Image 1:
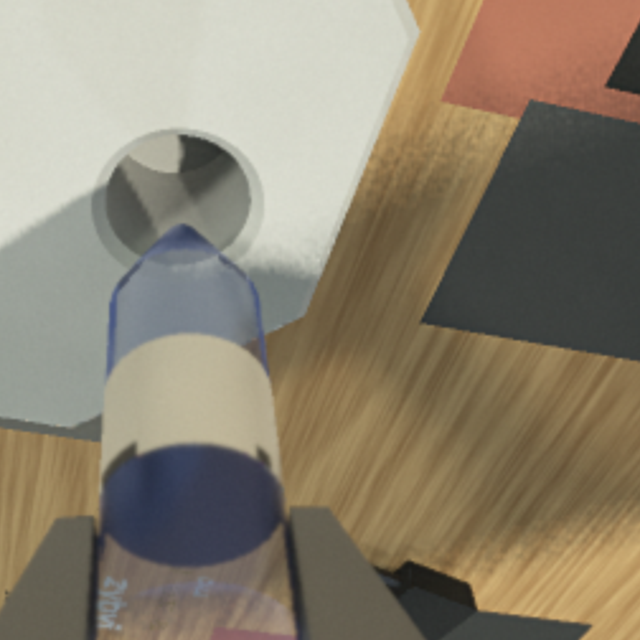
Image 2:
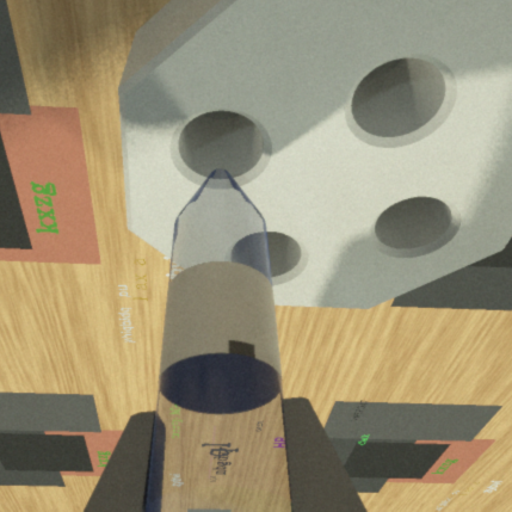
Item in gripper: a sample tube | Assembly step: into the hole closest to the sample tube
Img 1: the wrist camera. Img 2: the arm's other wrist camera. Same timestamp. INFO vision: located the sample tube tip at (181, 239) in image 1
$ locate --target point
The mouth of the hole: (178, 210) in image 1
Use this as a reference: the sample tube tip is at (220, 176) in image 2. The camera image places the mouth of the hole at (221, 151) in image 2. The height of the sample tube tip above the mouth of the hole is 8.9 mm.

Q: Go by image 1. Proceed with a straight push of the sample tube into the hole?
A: Yes. It's lined up and straight, so push it straight in.
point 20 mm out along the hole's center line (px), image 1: (181, 288)
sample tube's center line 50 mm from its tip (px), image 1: (191, 496)
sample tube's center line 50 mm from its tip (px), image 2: (220, 374)
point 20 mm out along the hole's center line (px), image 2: (221, 205)
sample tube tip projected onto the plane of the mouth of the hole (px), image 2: (220, 153)
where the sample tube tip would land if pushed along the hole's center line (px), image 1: (180, 205)
